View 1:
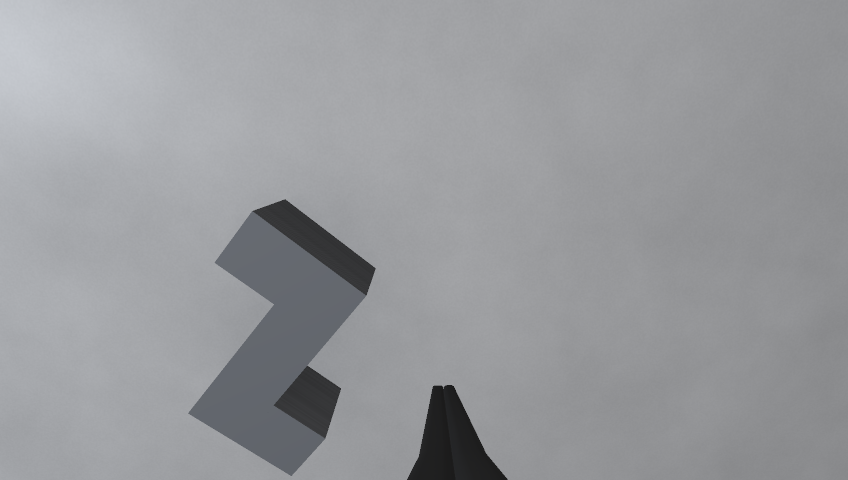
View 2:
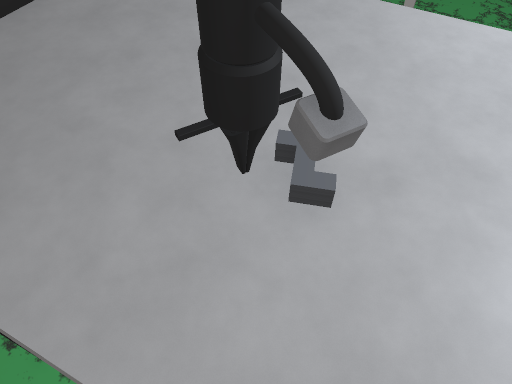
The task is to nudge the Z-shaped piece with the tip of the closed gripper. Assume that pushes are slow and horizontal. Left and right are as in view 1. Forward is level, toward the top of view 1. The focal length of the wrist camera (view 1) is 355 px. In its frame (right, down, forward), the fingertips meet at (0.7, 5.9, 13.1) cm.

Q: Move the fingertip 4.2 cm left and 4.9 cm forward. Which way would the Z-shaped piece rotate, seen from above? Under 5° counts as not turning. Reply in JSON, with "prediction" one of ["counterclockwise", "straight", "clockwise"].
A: {"prediction": "counterclockwise"}

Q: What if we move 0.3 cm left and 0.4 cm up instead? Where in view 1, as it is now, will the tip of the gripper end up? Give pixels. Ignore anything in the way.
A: (435, 406)
